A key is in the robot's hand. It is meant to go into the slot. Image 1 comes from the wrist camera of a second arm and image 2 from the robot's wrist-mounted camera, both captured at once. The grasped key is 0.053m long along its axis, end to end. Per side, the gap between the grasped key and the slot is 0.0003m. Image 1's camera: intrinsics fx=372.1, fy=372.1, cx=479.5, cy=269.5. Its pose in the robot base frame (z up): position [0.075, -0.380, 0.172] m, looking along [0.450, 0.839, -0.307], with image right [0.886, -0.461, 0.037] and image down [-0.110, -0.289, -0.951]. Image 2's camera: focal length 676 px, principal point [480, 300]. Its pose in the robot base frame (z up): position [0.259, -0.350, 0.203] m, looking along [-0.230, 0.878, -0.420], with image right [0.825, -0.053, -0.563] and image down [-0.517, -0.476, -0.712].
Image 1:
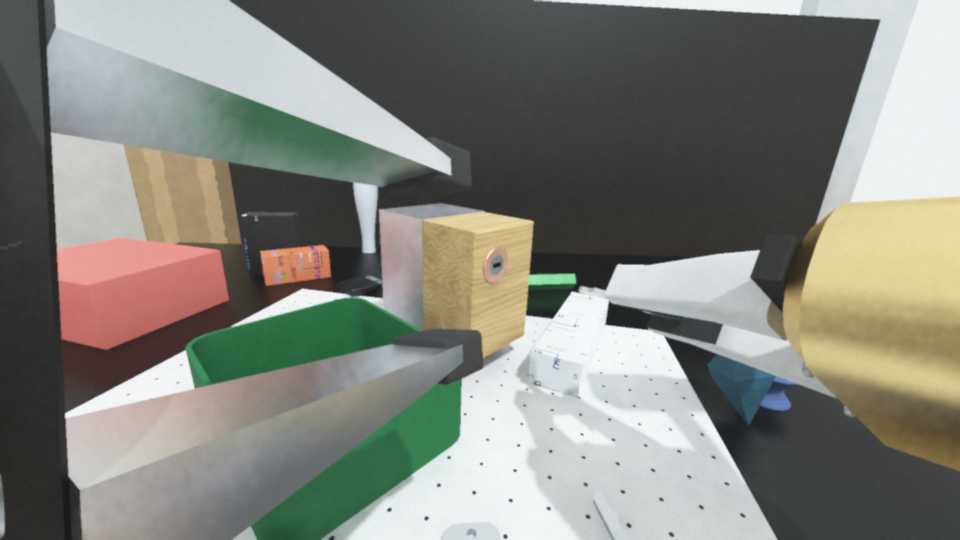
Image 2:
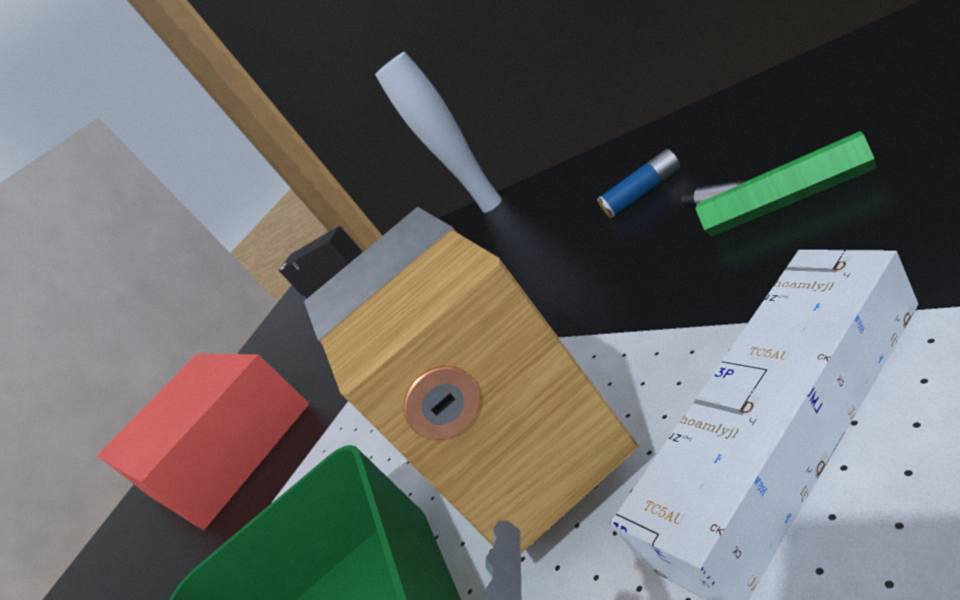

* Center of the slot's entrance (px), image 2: [443, 404]
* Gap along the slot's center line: 58.8 mm
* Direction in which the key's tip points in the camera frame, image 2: [0.04, -0.30, 0.95]
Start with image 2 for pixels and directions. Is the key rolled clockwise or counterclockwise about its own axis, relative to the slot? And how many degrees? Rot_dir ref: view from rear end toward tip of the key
Clockwise, 37°
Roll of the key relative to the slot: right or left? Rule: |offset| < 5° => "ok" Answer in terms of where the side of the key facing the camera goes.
Right
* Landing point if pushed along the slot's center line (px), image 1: [492, 263]
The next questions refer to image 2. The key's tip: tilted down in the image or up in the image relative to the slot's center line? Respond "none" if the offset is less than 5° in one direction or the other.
none
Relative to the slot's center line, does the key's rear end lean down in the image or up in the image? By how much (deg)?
Down, 1°
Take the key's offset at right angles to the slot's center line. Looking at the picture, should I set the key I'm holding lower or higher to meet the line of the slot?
higher
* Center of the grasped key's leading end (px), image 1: [580, 289]
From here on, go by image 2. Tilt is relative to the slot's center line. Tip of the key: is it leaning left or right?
Right.
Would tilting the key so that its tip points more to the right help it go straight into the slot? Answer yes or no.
no
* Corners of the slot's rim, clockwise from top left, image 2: [430, 409], [450, 392], [455, 399], [436, 416]
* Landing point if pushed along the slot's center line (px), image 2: [429, 409]
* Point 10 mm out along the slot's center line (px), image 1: [509, 269]
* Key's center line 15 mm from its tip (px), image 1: [603, 293]
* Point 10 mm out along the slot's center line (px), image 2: [453, 419]
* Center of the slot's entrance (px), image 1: [496, 265]
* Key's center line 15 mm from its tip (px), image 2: [502, 573]
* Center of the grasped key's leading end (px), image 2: [503, 525]
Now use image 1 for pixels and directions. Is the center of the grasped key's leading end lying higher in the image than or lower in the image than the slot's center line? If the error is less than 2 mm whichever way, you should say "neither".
neither
